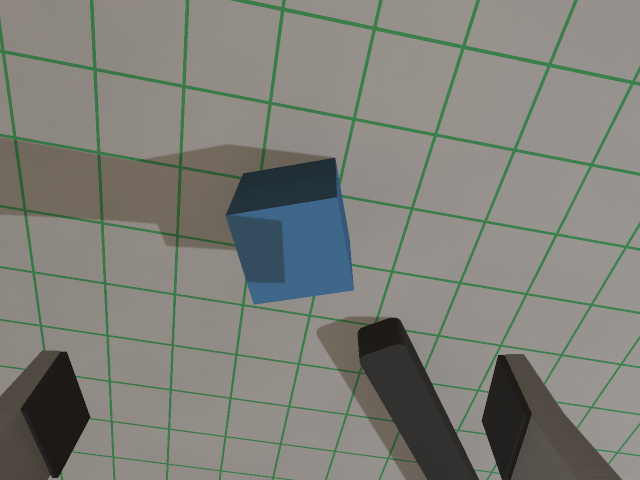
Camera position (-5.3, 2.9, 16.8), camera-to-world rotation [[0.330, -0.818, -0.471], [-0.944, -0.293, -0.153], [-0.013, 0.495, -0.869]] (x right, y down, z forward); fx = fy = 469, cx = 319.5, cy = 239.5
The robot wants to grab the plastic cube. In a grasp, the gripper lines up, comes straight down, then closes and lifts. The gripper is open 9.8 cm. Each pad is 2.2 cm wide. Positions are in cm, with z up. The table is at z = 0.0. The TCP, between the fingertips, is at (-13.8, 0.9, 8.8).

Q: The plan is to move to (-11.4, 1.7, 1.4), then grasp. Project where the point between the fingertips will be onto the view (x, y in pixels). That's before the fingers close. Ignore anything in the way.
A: (300, 174)

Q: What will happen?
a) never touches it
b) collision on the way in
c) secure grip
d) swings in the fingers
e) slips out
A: c

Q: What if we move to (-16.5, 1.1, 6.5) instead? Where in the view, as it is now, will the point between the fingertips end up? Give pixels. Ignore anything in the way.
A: (258, 386)

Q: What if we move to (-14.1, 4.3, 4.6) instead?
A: (186, 263)
